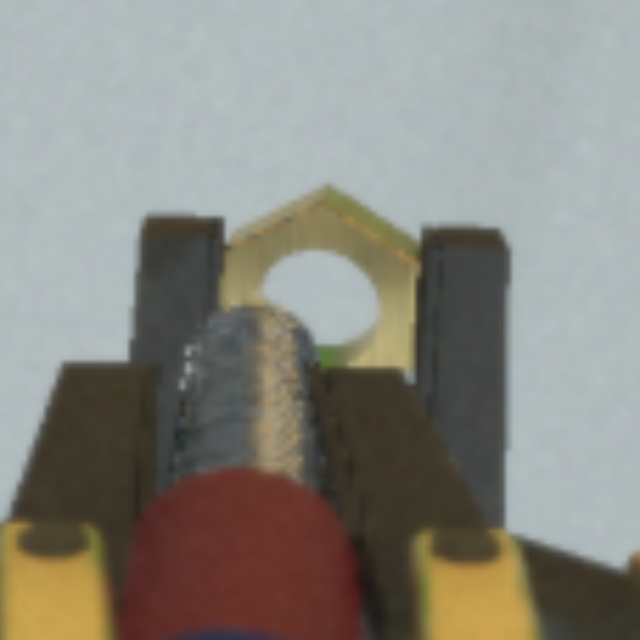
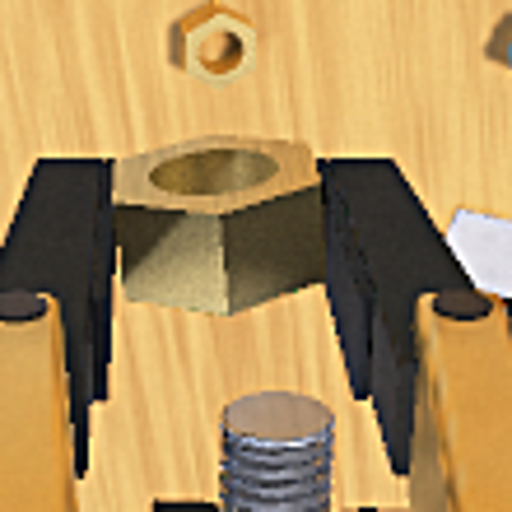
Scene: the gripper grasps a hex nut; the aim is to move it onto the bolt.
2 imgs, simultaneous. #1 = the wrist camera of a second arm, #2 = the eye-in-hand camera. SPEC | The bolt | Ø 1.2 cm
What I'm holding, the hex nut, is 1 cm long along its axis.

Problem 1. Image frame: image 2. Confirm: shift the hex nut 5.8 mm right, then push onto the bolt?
Not yet. Swing the hex nut's back end 6° right and 3° farther from the camera, pivoting on its leading end. Then make that move, and guide it straight on.
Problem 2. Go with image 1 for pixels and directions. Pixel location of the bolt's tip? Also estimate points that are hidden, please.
(253, 359)
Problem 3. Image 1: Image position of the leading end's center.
(316, 312)
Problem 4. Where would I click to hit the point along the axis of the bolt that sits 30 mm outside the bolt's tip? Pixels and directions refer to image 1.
(259, 272)
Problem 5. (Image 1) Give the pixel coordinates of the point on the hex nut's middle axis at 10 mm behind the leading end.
(324, 288)
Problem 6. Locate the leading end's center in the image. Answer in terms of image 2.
(223, 269)
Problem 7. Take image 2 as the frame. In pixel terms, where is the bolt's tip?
(278, 414)
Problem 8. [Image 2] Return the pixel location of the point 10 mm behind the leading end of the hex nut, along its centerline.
(214, 173)
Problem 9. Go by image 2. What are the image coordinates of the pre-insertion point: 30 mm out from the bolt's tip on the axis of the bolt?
(287, 130)
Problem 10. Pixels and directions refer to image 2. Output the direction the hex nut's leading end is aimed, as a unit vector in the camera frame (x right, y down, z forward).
[0.09, 0.95, 0.31]
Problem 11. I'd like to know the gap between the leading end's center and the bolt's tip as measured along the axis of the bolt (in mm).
15.9
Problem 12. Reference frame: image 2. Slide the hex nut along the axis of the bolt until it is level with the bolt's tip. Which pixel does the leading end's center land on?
(220, 414)
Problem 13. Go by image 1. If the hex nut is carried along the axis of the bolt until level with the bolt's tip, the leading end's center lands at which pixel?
(318, 362)
